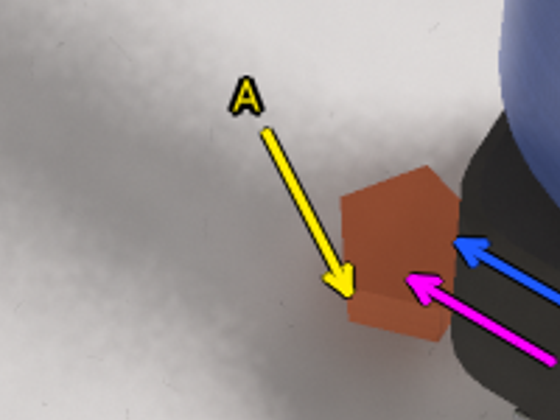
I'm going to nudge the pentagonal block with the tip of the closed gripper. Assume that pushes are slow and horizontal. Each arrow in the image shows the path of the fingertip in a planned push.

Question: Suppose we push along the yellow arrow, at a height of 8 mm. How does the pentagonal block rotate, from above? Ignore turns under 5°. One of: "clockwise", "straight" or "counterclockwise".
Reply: counterclockwise
